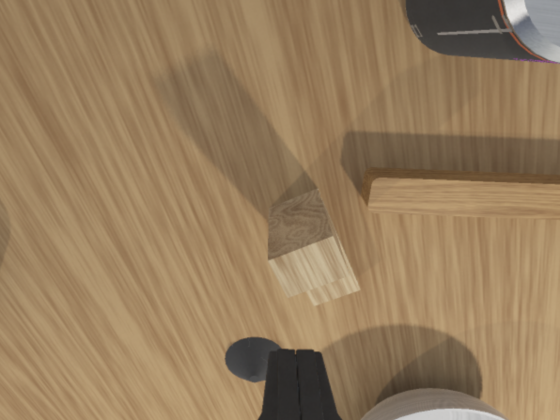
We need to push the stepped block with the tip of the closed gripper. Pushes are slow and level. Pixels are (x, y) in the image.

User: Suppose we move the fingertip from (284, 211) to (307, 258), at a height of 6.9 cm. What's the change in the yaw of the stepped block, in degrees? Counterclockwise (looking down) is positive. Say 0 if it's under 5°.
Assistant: 0
